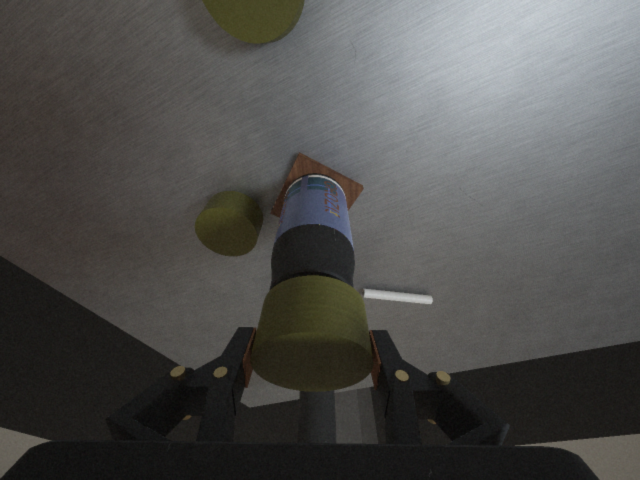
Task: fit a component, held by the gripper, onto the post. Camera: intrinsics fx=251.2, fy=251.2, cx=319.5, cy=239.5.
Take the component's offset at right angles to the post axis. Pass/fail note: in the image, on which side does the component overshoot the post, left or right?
Right

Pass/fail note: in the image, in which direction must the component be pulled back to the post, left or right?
Left

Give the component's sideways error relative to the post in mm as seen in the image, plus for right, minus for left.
+1 mm
